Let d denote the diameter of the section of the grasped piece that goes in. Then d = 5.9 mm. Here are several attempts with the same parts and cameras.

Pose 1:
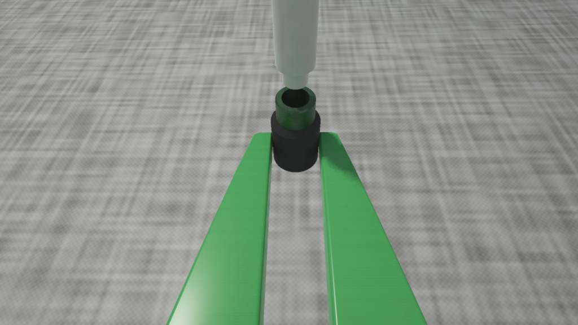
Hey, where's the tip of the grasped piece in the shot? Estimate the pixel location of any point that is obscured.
(295, 80)

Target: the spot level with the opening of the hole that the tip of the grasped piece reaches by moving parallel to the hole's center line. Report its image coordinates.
(295, 97)

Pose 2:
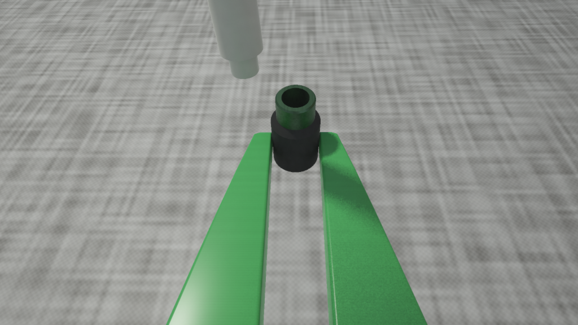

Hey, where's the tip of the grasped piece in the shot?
(245, 71)

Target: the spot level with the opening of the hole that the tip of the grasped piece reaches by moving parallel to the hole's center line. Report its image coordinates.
(250, 107)

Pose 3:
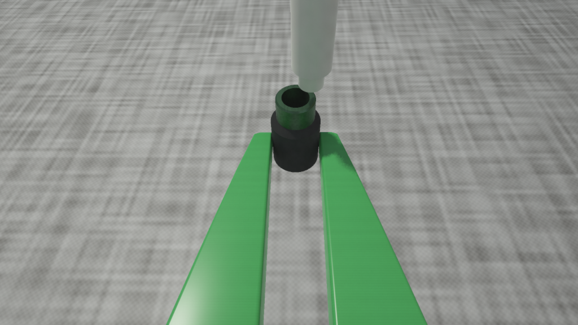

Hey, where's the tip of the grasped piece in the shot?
(310, 84)

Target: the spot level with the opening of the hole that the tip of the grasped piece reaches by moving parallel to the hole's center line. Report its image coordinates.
(310, 98)

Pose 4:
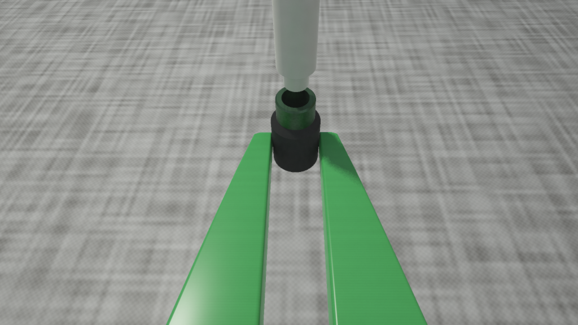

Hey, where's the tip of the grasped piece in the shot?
(296, 83)

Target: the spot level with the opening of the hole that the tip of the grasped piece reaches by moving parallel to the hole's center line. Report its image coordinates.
(296, 97)
